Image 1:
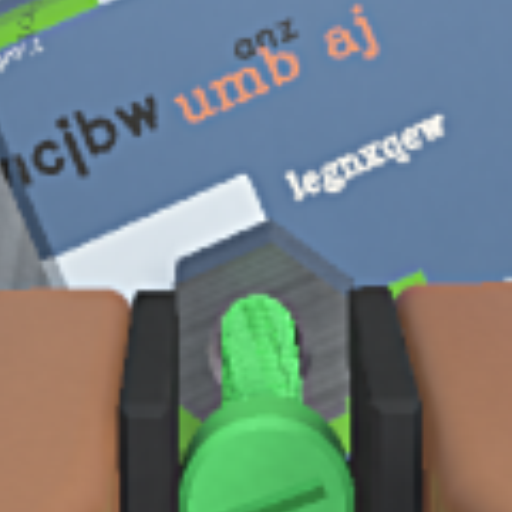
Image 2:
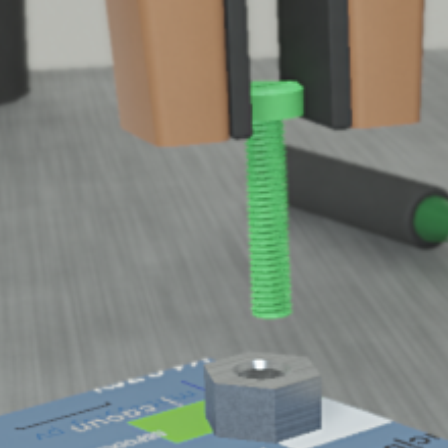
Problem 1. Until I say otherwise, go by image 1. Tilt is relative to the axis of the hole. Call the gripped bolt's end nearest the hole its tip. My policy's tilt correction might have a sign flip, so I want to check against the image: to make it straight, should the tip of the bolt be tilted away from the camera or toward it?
The tip should be tilted away from the camera.

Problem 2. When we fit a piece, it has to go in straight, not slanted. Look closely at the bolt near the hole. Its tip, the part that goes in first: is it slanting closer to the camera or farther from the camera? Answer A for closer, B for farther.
A

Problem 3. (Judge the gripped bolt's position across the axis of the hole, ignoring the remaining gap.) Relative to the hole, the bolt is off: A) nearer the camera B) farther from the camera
A

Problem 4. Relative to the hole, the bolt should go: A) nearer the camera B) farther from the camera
B

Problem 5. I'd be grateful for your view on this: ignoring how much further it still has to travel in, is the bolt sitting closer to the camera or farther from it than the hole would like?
closer
